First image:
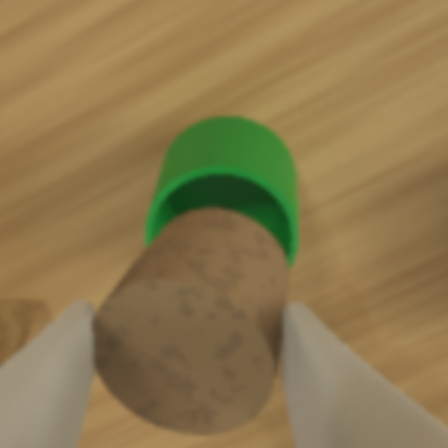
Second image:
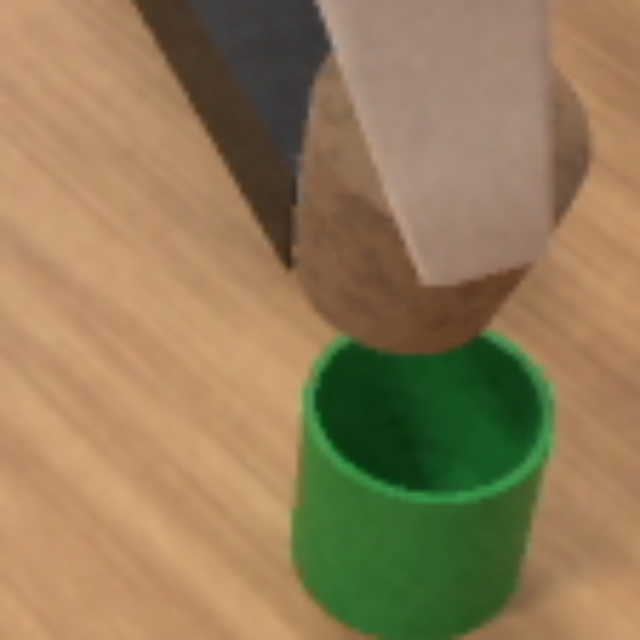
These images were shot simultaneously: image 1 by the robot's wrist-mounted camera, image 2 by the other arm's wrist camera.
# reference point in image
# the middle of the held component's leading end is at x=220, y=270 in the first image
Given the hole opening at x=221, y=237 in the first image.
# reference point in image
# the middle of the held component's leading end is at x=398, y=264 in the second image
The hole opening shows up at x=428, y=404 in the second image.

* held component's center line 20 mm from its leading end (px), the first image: x=185, y=347
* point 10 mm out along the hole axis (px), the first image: x=218, y=264
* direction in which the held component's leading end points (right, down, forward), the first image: [0.25, -0.46, 0.85]
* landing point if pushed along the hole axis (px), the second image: x=380, y=401
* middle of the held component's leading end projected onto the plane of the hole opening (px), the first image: x=227, y=211

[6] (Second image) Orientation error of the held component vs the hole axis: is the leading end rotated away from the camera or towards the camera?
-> away

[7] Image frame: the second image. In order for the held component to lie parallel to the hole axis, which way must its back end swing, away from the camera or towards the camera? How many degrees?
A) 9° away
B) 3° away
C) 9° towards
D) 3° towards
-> A

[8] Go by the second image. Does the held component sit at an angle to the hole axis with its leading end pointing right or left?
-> left

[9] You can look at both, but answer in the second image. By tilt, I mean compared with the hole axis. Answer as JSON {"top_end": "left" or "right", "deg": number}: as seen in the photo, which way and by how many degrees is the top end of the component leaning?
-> {"top_end": "right", "deg": 8}

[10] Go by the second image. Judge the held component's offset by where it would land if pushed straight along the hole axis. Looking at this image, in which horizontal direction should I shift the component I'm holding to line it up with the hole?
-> To the right.

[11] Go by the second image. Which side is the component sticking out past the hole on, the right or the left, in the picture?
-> left
